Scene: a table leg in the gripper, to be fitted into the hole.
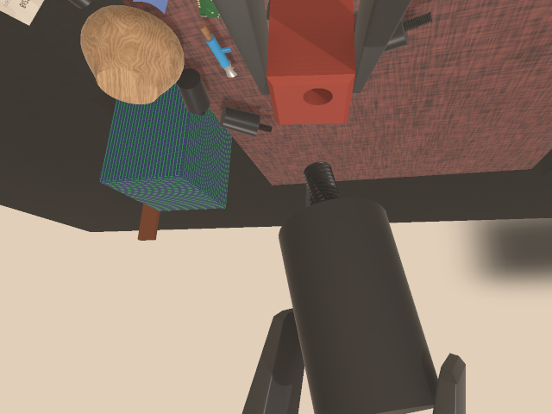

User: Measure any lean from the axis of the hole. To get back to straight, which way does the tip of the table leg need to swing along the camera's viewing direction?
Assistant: Toward the camera

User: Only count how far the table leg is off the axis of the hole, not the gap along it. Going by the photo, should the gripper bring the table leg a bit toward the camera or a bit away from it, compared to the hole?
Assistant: A bit toward the camera, 2.4 mm.

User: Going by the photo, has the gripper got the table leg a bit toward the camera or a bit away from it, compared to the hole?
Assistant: A bit away from the camera, 2.4 mm.

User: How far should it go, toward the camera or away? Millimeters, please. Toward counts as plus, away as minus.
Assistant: +2.4 mm

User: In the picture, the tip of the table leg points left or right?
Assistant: left

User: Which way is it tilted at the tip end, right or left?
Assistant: left

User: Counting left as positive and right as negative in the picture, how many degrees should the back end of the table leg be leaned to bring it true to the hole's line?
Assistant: 11°
